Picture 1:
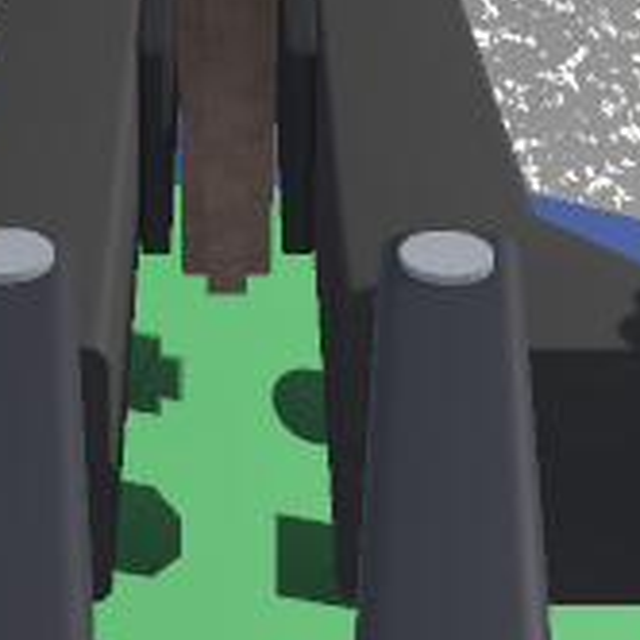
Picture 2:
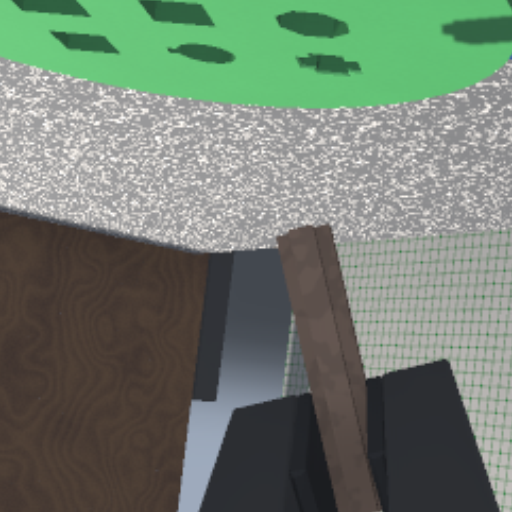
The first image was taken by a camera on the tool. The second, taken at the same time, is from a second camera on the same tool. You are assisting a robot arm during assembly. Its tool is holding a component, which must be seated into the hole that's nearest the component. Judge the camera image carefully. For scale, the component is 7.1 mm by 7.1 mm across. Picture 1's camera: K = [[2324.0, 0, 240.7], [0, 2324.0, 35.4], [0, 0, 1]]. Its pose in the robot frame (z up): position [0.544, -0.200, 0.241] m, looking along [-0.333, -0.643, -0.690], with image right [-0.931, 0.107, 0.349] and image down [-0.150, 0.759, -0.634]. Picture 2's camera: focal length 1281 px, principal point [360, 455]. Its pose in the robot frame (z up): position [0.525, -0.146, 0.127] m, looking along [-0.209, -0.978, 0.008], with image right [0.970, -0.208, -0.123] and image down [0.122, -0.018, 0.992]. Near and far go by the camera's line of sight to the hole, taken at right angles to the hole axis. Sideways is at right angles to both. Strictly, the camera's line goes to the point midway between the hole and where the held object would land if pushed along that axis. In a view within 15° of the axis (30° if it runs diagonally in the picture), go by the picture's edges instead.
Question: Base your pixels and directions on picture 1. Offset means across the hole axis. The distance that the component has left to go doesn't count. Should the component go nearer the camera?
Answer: No

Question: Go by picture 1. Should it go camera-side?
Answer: No.

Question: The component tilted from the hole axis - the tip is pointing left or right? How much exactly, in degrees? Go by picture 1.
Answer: right, 18°

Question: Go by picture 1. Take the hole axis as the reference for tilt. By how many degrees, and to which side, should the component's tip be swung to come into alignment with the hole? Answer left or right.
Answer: 18 degrees, left

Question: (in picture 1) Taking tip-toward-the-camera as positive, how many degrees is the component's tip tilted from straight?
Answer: -9 degrees

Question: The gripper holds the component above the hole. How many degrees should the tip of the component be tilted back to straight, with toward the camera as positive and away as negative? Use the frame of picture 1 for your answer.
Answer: +9°

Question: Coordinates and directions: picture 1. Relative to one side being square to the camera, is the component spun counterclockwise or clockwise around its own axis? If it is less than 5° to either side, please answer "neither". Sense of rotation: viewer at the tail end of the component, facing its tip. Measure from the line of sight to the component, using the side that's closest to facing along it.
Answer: neither
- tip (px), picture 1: [226, 259]
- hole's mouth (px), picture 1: [136, 370]
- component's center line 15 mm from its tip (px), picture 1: [227, 141]
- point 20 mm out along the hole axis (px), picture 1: [213, 241]
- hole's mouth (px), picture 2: [329, 65]
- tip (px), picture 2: [303, 232]
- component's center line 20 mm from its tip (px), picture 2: [338, 381]
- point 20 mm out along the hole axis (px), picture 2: [311, 214]
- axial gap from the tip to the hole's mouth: 23.2 mm
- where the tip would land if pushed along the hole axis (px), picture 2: [325, 55]
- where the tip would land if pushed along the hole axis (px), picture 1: [134, 410]
